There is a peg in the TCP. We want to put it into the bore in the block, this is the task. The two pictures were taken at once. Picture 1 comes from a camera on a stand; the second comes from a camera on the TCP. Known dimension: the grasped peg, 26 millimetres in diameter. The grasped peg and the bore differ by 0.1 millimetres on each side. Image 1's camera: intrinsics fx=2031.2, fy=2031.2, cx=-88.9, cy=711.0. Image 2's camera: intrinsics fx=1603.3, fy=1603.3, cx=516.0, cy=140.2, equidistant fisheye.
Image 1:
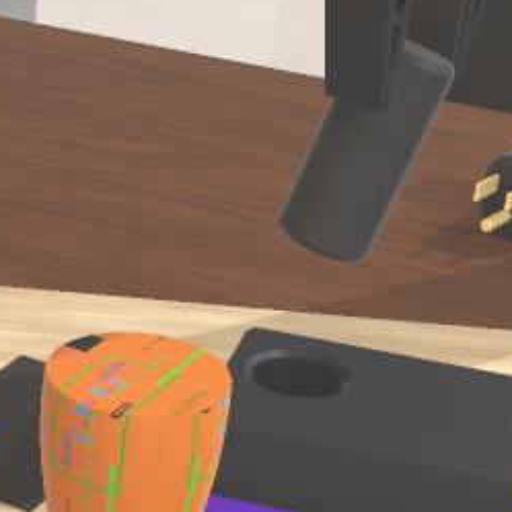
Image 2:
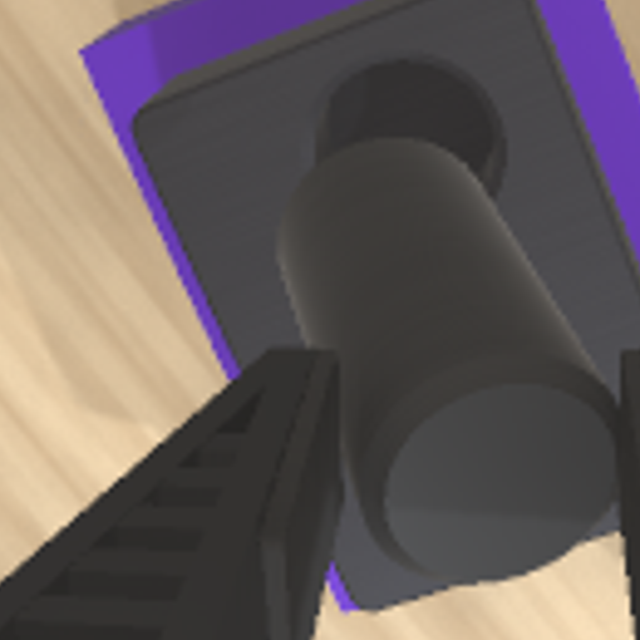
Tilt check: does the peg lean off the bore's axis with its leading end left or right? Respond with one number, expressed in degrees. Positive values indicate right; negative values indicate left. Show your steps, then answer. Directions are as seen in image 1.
Leading end at (319, 244)
50 mm back along its center line: (403, 63)
If it were straight, that would be at (349, 57)
The difference has a component of 55.1 px right
At about 4.0 px/mm, that's 55.1 / 4.0 = 13.8 mm
Its rear end leans asin(13.8 / 50) = 16° that way, so its leading end points left
So: -16
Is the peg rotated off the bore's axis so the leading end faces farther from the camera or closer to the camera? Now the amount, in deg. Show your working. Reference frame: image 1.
If it were straight, the peg would be seen about 68° from end-on
It's seen about 78° from end-on
Its rear end leans 78 - 68 = 10° farther from the camera, so its leading end points closer to the camera
So: 10° closer
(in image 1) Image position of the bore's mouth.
(298, 372)
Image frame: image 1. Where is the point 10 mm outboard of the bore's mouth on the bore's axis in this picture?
(303, 340)
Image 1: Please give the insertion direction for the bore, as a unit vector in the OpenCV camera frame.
[-0.03, 0.81, 0.59]
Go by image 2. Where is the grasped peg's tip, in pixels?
(382, 230)
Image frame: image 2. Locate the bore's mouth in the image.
(403, 152)
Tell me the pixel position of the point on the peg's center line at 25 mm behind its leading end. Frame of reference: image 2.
(429, 331)
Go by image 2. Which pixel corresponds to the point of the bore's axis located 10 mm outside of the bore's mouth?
(398, 170)
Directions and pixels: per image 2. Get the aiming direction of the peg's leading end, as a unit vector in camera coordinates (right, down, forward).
[-0.27, -0.38, 0.88]
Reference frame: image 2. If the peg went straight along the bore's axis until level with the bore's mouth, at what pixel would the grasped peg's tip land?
(403, 152)
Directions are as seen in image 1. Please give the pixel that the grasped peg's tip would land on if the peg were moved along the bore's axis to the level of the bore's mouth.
(298, 373)
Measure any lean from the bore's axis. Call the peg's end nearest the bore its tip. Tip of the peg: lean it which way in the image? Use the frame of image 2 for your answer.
Right
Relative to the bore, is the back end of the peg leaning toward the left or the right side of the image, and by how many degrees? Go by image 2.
Toward the right side, 16 degrees
